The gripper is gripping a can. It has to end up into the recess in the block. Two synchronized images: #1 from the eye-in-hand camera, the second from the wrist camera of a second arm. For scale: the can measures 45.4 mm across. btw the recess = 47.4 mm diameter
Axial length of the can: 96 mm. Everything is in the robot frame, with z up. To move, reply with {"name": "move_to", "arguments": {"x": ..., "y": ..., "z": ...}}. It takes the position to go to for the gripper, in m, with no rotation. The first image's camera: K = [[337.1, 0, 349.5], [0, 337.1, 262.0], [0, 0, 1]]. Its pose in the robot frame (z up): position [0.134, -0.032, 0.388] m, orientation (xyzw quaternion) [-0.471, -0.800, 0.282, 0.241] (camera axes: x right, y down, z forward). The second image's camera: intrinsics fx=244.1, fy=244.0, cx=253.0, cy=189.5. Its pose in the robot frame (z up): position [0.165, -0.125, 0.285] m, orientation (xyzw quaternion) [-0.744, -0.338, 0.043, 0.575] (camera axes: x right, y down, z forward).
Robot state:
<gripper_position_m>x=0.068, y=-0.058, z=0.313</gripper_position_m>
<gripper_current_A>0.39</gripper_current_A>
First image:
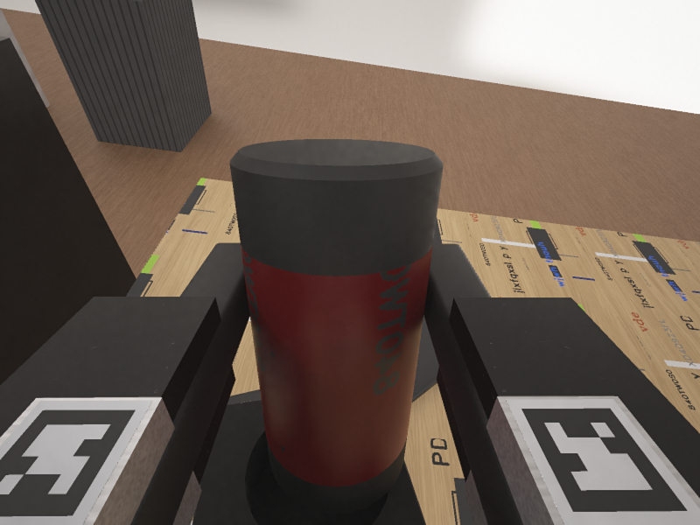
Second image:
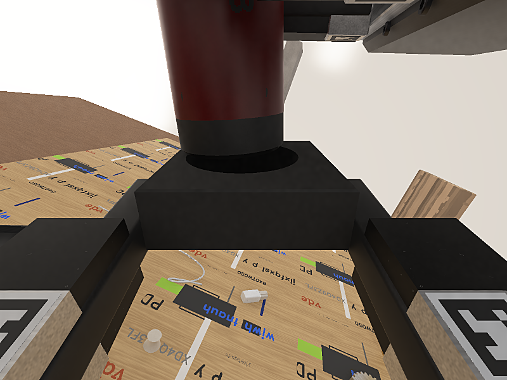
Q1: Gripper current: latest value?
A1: 0.39 A
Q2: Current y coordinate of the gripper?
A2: -0.058
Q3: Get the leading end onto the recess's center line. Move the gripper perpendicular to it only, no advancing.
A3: {"name": "move_to", "arguments": {"x": 0.075, "y": -0.061, "z": 0.314}}
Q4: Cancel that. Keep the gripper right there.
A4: {"name": "move_to", "arguments": {"x": 0.068, "y": -0.058, "z": 0.313}}
